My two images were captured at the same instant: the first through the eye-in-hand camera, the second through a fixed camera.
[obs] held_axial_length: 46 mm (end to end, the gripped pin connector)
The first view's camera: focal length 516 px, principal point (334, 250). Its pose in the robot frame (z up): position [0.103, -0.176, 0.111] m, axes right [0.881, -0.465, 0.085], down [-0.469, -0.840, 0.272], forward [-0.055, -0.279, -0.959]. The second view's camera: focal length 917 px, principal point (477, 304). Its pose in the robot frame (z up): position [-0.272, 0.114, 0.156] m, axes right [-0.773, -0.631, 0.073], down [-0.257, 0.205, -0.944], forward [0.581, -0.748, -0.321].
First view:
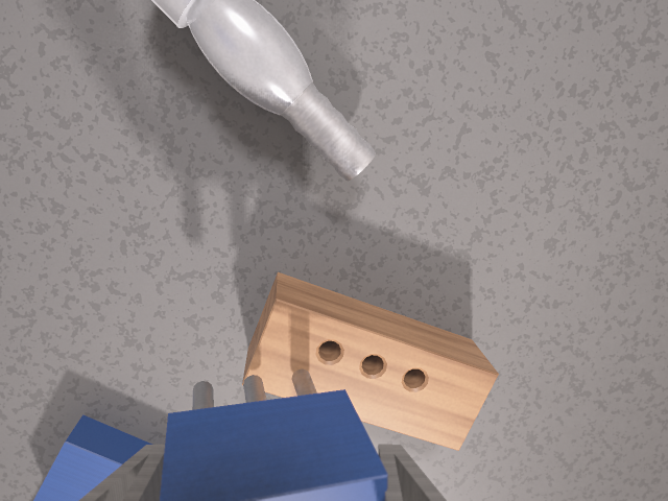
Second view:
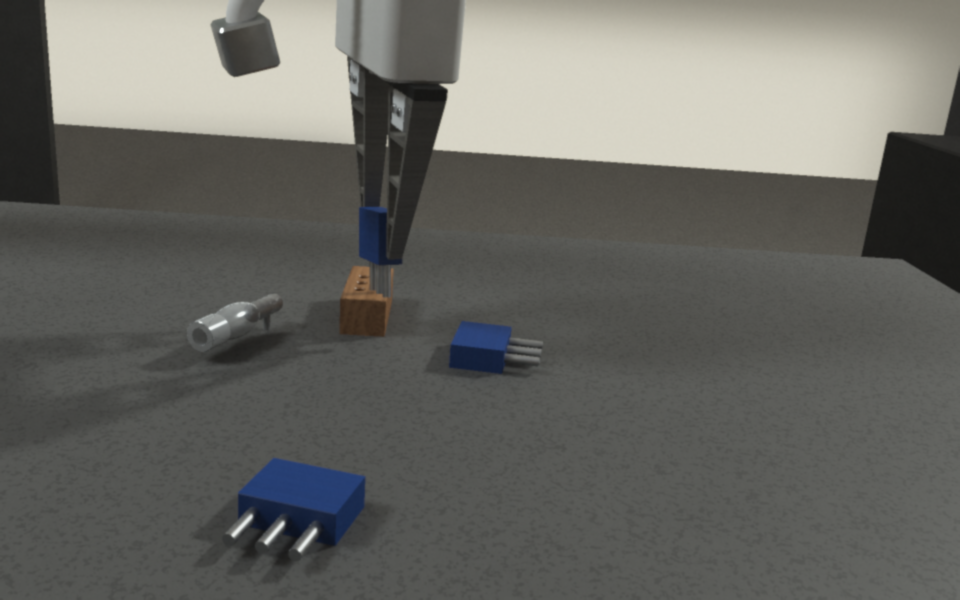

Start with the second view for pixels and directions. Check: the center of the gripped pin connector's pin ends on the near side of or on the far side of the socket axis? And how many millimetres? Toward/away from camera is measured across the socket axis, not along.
29 mm to the near side
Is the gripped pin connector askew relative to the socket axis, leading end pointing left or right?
Right
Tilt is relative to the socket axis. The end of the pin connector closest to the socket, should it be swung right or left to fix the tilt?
It should be swung left.
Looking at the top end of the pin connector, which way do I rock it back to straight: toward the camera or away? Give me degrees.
Toward the camera, 9°
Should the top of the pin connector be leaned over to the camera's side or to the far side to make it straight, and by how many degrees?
To the camera's side, 9 degrees.
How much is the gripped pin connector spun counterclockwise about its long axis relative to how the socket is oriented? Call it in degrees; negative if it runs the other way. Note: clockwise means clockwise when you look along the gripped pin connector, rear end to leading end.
22
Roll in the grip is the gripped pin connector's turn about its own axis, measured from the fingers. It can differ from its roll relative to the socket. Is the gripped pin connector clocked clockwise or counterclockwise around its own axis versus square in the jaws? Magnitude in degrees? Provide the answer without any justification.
0 deg
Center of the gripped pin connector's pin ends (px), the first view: (253, 383)
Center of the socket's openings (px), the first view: (373, 366)
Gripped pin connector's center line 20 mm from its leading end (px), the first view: (262, 432)
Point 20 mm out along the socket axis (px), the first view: (387, 410)
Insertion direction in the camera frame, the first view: [-0.08, -0.27, 0.96]
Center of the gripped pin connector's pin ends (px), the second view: (380, 293)
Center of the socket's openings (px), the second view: (361, 282)
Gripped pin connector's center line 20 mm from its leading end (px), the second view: (380, 257)
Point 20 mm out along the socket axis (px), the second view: (363, 249)
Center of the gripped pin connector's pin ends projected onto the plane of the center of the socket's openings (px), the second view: (379, 299)
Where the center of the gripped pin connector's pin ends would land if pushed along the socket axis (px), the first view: (253, 376)
